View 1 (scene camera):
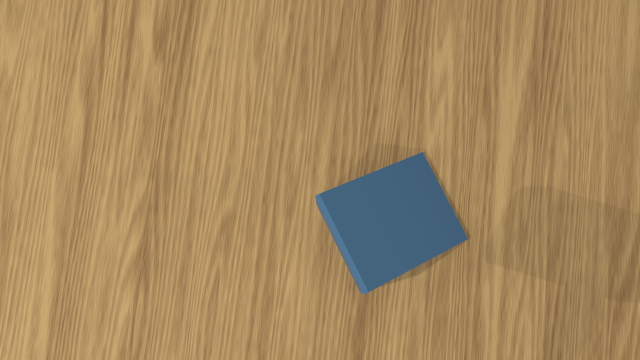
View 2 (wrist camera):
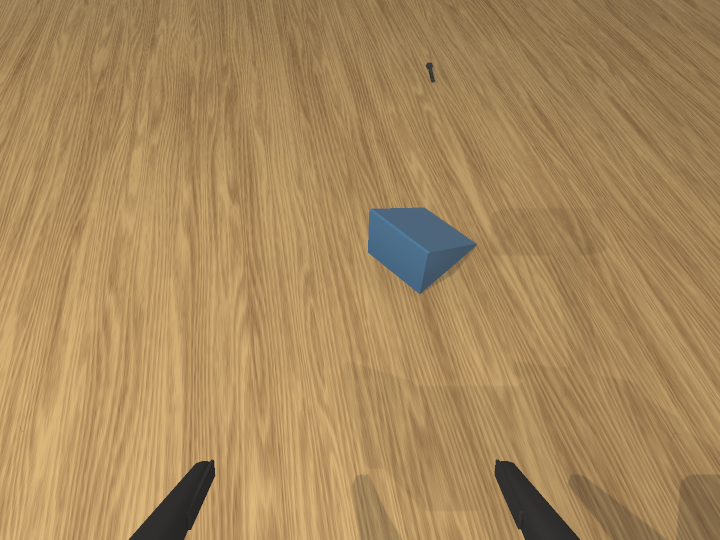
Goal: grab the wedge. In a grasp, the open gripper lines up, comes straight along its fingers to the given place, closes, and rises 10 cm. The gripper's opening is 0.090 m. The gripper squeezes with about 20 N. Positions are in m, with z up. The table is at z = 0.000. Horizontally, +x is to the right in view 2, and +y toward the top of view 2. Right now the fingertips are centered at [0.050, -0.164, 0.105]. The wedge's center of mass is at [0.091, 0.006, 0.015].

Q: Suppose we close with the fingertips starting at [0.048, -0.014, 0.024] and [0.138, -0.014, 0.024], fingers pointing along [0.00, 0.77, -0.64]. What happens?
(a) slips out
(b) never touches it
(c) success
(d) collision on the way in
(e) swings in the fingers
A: a
